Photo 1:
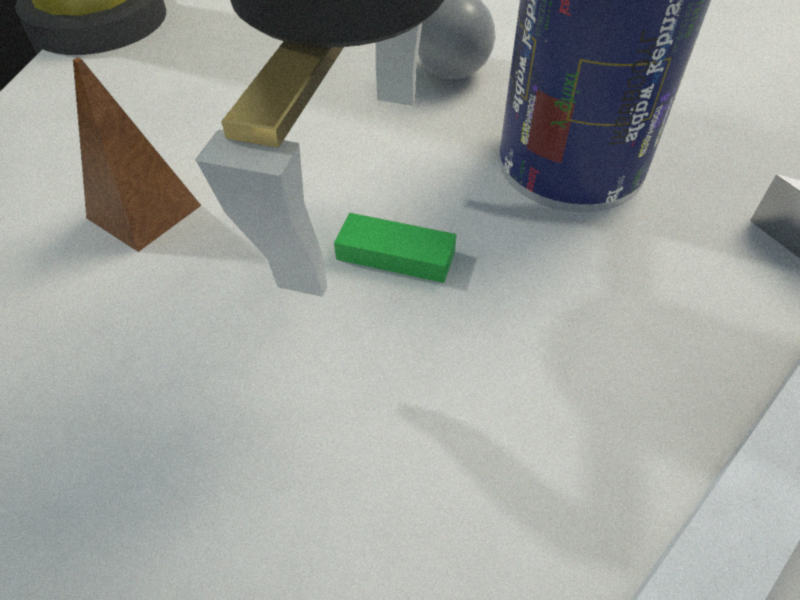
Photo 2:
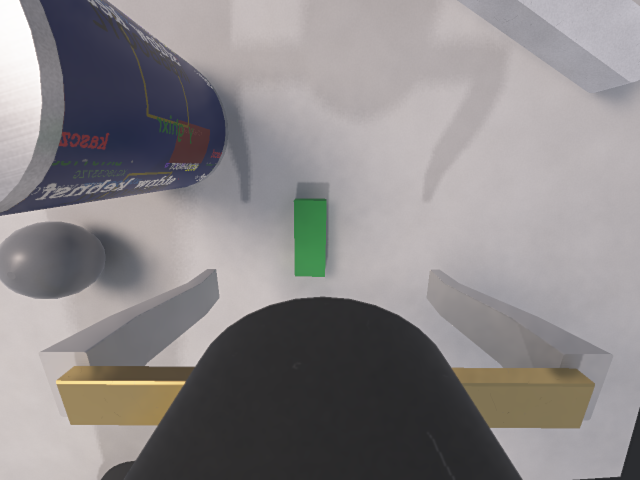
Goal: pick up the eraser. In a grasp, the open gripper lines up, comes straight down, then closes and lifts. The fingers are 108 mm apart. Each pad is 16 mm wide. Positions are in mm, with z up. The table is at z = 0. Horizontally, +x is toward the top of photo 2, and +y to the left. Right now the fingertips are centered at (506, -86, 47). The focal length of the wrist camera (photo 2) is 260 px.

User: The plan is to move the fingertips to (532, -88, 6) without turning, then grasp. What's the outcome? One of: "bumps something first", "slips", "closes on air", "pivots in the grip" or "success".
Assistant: success

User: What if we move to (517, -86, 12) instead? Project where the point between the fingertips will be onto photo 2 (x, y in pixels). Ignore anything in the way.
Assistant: (322, 244)

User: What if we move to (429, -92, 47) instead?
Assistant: (332, 402)

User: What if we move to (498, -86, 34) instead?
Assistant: (322, 285)
